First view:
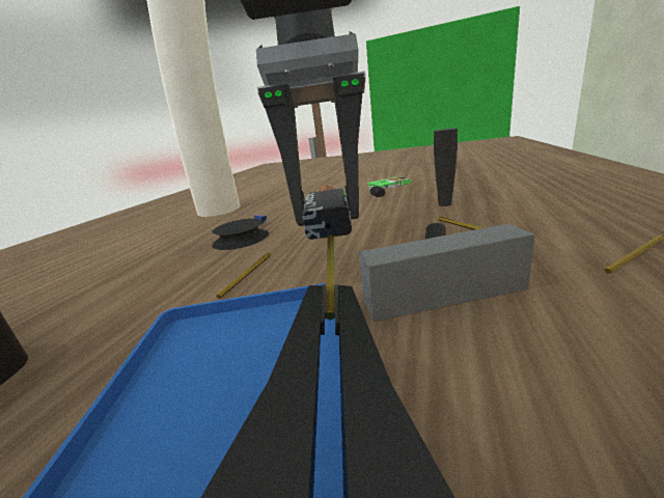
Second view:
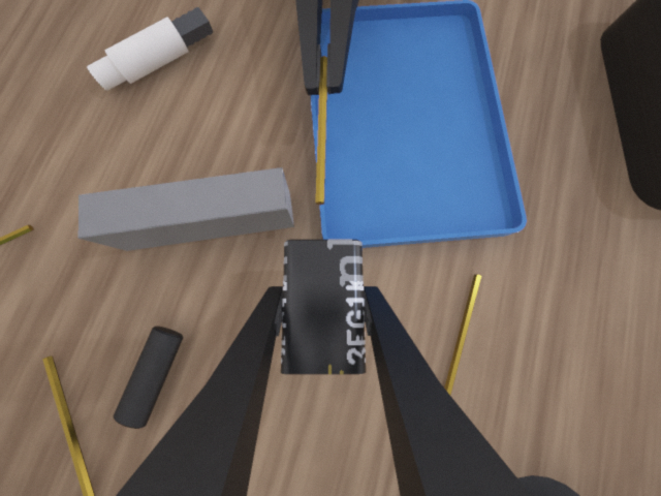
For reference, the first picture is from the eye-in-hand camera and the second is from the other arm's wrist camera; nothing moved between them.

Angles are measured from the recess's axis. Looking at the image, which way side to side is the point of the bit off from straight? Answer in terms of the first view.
Right
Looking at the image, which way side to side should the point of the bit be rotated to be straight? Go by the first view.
Left
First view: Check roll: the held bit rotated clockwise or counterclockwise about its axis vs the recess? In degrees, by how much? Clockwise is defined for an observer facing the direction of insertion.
Can't tell exactly from this view: probably between 17° clockwise and 22° counterclockwise. I'd look again from closer, or from another side.
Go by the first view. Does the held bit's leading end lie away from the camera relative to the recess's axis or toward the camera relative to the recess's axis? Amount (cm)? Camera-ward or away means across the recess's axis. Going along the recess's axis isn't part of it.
away, 0.02 cm
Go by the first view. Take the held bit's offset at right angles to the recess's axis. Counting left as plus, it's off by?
-1.3 mm
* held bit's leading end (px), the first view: (330, 237)
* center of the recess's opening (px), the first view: (328, 226)
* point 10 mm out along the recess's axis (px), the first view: (328, 231)
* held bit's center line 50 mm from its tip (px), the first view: (330, 277)
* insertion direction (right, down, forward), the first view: [-0.01, -0.39, 0.92]
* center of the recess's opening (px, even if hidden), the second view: (322, 245)
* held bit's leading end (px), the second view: (320, 203)
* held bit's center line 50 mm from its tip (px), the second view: (322, 108)
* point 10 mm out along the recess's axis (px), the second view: (322, 224)
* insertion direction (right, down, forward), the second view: [0.00, 0.97, -0.23]
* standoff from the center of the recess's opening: 1.98 cm
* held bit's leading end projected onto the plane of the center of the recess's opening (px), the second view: (319, 245)
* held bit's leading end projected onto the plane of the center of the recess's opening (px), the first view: (330, 226)
